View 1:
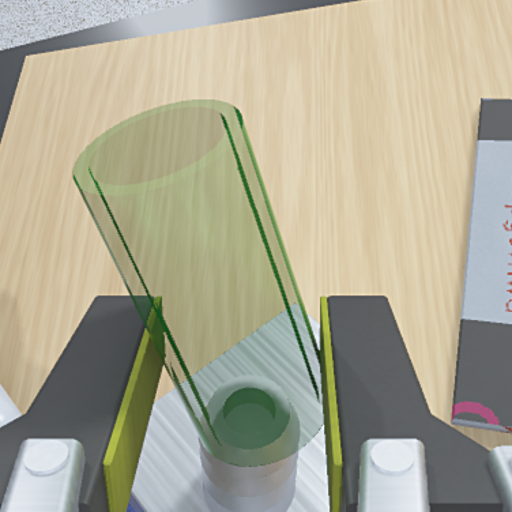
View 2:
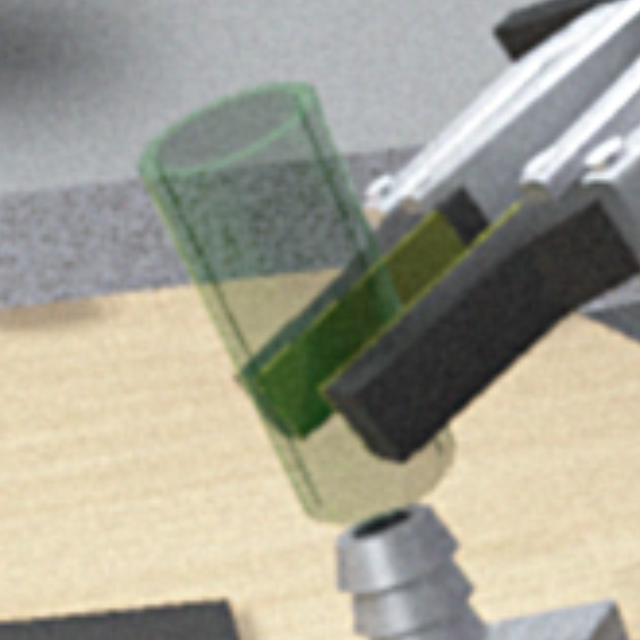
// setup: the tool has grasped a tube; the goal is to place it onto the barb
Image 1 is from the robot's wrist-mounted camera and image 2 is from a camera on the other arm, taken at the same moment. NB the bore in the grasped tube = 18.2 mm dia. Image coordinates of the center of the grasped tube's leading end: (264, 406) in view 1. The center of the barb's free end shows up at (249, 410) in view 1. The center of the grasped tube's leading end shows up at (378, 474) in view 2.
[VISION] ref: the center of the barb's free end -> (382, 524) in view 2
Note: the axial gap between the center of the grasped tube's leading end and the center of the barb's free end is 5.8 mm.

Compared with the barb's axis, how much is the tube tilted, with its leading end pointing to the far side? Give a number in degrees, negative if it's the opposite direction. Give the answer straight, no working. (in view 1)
-10
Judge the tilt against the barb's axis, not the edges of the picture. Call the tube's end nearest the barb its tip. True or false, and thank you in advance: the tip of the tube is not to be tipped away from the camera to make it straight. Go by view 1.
False
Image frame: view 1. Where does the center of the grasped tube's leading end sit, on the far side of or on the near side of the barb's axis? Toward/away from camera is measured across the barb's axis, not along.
Near side
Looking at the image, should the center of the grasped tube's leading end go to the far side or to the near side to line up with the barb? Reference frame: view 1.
Far side
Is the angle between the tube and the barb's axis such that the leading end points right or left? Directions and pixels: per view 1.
Right
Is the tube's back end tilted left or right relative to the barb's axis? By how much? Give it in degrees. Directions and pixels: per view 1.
Left, 16°
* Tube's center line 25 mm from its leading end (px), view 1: (217, 290)
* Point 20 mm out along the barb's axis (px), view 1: (249, 338)
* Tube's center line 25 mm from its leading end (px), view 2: (307, 314)
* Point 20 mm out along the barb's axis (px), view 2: (330, 381)
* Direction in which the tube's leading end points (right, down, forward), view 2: [0.33, 0.73, 0.60]
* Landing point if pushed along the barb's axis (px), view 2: (393, 514)
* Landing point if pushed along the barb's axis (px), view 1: (263, 425)
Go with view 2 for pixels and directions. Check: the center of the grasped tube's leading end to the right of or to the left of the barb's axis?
Right
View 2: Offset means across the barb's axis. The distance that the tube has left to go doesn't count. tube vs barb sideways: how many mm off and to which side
2 mm, right
